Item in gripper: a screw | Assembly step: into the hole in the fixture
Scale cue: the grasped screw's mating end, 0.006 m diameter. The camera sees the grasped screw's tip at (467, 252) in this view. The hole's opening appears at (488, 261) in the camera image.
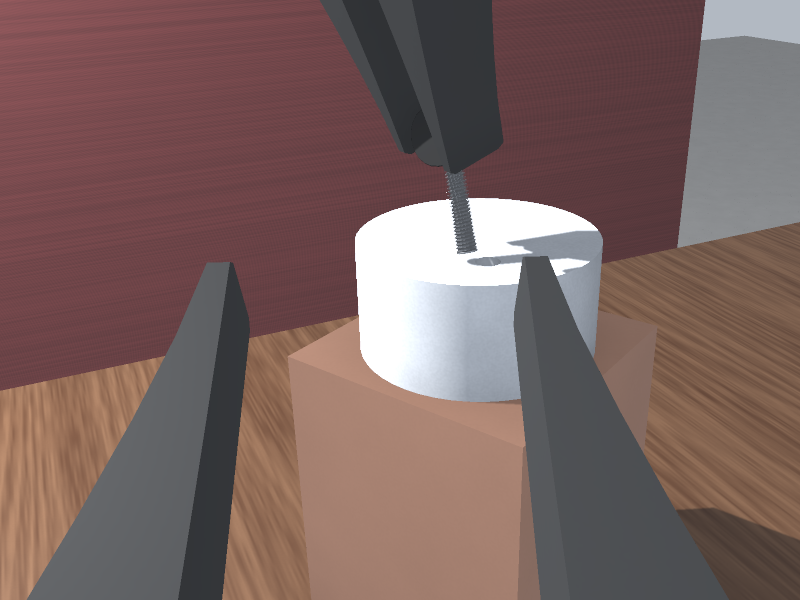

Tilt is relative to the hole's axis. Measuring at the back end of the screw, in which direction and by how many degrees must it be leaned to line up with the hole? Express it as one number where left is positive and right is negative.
-9°
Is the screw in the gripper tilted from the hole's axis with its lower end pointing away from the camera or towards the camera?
towards
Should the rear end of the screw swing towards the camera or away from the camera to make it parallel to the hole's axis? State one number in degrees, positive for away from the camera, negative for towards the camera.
-15
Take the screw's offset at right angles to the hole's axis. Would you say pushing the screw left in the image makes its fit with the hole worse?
Yes
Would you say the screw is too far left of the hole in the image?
Yes
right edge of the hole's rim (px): (500, 261)
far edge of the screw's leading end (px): (468, 250)
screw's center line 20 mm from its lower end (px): (455, 179)
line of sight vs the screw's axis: 83°
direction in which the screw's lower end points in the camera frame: [0.17, 0.97, 0.16]
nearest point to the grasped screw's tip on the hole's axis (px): (488, 251)
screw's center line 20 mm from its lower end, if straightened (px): (467, 181)
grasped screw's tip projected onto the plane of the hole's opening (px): (467, 261)
